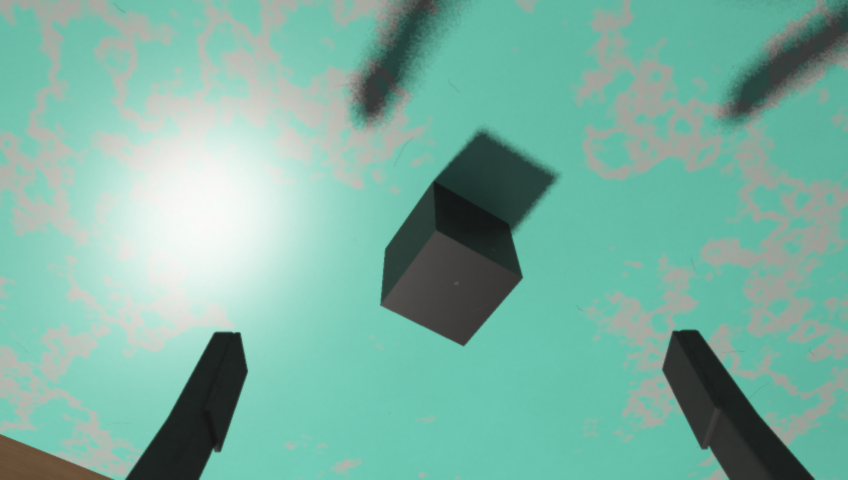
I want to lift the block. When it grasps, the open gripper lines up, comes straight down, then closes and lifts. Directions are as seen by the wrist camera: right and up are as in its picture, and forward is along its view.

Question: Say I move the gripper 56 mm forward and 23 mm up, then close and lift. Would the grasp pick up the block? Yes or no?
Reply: Yes
